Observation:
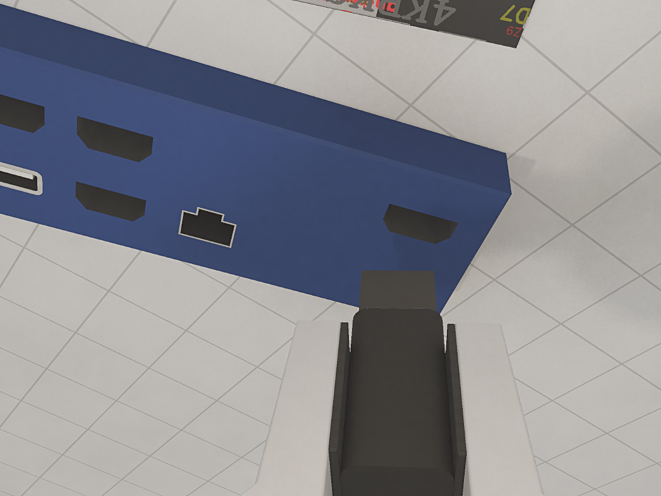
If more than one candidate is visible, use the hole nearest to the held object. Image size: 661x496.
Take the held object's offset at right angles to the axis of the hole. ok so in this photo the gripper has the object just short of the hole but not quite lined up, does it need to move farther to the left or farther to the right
farther to the right
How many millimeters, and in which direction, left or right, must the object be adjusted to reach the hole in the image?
4.2 mm, right
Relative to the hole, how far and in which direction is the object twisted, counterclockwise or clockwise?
It's twisted 19.0° counterclockwise.
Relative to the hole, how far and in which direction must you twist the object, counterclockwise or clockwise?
Twist it 19.0° clockwise.
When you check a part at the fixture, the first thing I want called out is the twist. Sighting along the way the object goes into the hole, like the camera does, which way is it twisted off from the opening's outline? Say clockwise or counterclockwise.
counterclockwise
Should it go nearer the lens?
Yes
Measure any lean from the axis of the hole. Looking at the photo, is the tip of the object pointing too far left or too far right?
It's pointing too far left.
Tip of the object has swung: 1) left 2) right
1
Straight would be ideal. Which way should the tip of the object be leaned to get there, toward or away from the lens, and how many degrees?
Toward the lens, 6.7°
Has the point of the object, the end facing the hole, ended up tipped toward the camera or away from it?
Away from it
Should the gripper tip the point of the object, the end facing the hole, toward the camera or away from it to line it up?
Toward the camera
